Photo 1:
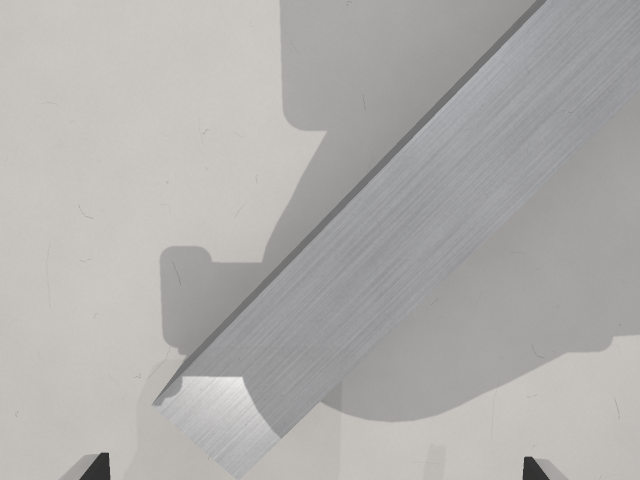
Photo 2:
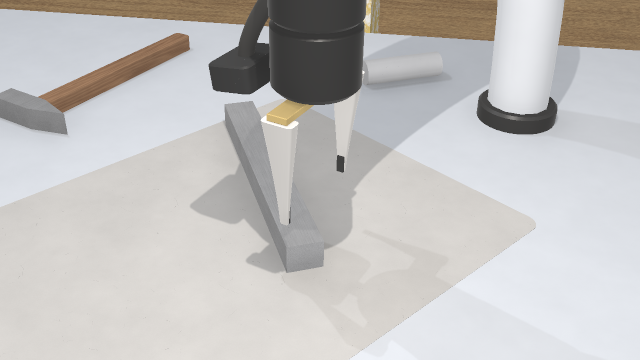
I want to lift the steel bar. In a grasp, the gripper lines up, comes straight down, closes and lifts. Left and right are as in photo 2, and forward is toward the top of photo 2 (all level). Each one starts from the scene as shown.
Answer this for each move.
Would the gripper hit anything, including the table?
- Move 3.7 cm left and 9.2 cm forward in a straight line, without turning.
No.
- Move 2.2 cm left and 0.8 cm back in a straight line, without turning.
No.
